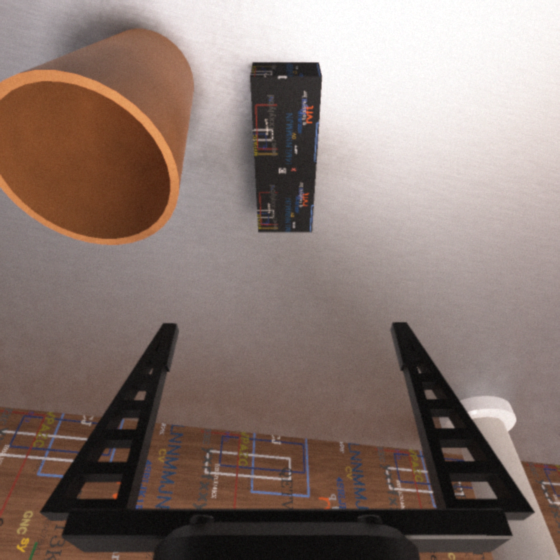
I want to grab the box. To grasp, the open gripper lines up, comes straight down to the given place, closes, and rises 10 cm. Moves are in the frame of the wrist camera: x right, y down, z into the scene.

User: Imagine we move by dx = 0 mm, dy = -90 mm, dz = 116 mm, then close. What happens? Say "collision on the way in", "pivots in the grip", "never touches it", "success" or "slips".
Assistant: success
